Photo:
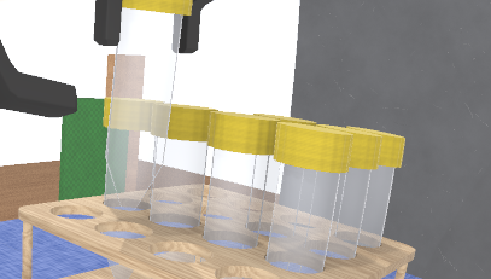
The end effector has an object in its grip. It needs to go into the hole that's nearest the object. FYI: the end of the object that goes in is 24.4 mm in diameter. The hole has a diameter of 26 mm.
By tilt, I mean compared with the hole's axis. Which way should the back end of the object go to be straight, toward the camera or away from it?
Away from the camera, by 8°.
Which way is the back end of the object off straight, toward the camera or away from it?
Toward the camera, by 8°.
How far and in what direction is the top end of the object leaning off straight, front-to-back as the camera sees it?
8° toward the camera
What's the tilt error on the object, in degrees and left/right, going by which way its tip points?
3° left
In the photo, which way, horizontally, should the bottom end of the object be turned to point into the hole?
Right
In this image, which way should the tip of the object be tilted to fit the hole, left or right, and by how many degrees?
Right, 3 degrees
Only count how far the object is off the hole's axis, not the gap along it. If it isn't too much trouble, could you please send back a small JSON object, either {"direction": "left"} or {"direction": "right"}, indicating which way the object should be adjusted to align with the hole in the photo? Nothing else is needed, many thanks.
{"direction": "left"}
